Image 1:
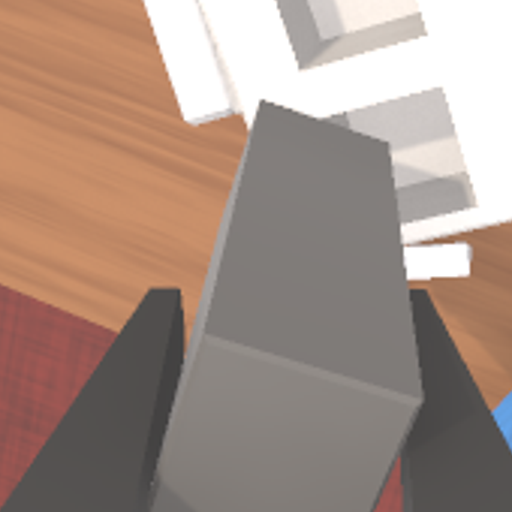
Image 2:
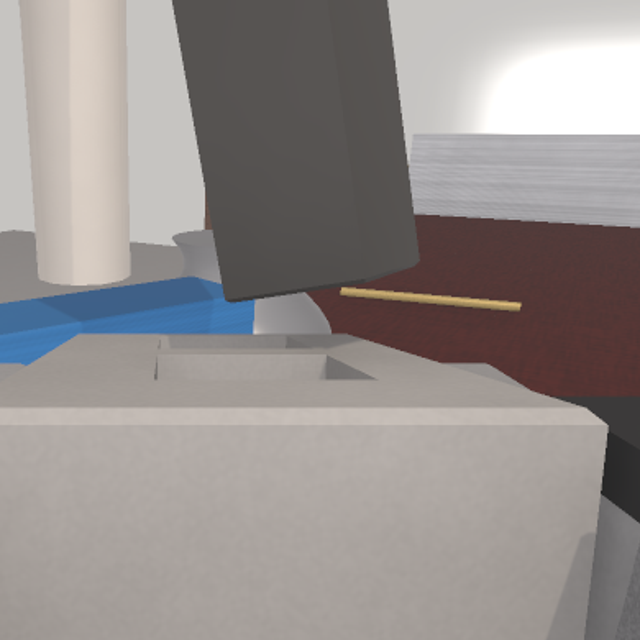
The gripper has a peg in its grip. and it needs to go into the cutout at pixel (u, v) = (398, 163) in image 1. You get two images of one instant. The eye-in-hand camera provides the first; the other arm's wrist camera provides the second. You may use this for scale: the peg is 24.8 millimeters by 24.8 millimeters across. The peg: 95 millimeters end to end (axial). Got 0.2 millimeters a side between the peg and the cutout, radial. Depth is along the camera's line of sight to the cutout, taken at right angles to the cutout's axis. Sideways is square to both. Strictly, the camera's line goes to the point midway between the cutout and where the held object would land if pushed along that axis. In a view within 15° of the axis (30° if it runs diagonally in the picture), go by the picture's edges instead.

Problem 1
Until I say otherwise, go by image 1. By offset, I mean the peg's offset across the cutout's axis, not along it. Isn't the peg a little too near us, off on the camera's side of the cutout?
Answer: No
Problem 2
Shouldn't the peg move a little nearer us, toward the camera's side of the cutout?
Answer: Yes
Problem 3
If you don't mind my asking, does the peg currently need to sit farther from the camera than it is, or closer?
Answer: closer
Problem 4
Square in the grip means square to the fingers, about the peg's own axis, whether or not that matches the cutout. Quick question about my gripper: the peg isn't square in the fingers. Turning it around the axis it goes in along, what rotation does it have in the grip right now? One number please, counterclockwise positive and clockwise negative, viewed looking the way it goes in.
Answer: -19°
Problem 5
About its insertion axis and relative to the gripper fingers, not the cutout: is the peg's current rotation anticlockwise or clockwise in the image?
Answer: clockwise
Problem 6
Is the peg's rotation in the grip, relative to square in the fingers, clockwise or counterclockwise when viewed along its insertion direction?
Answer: Clockwise
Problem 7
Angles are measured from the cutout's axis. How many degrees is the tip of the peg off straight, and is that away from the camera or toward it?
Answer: 8°, away from the camera
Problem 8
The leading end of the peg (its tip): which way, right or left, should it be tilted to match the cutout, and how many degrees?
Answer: Right, 8°
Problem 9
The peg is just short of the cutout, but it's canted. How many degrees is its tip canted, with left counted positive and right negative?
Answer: +8°
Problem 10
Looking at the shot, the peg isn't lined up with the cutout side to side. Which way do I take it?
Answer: Right
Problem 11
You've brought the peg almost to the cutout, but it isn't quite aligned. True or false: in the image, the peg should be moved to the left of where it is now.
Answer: False
